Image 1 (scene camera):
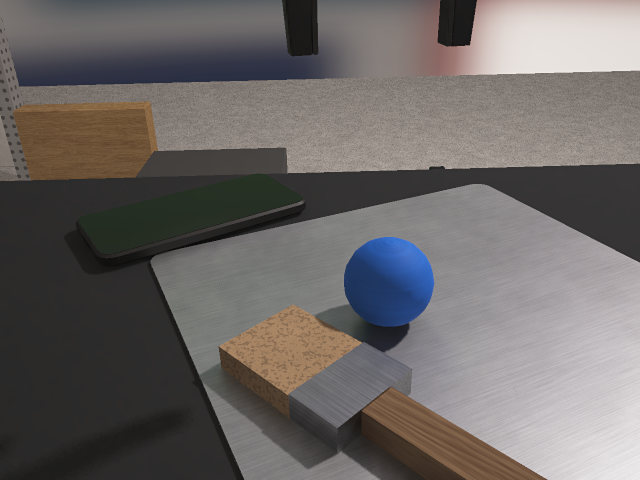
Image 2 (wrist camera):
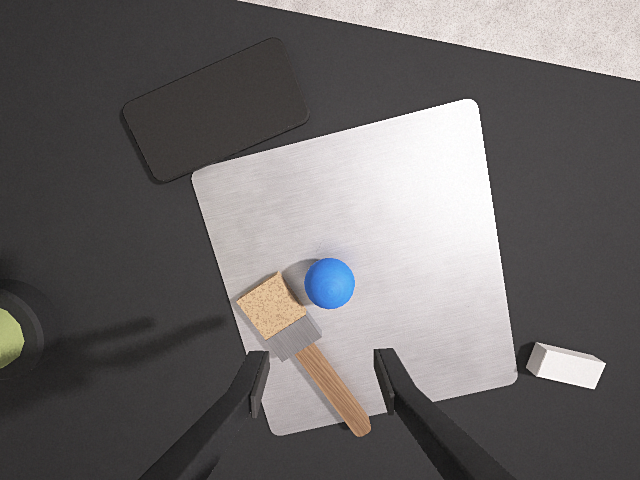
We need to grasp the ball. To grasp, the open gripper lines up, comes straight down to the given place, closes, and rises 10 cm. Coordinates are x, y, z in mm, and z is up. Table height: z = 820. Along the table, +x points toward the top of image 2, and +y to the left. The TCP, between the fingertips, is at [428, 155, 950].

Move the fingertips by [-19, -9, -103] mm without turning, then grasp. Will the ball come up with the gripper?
No
